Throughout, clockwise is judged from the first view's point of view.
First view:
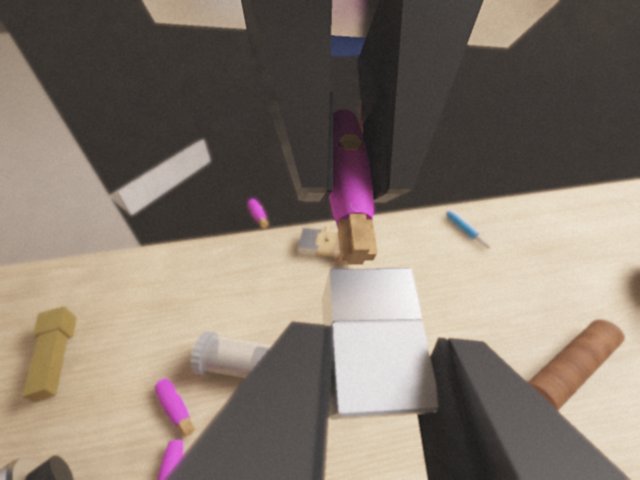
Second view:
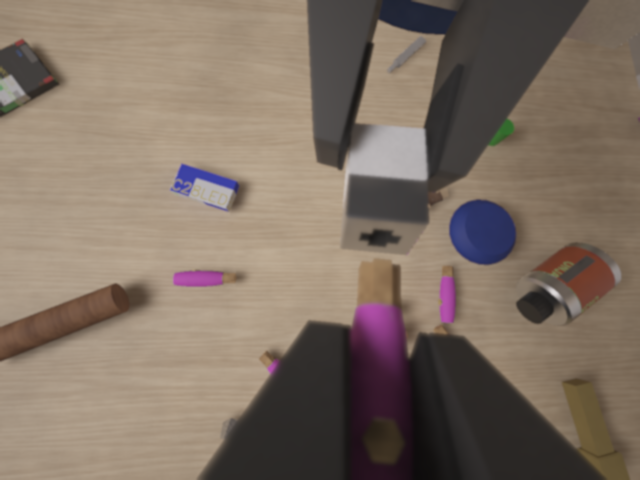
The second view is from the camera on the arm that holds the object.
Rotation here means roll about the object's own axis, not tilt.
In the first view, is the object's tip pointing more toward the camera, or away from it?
toward
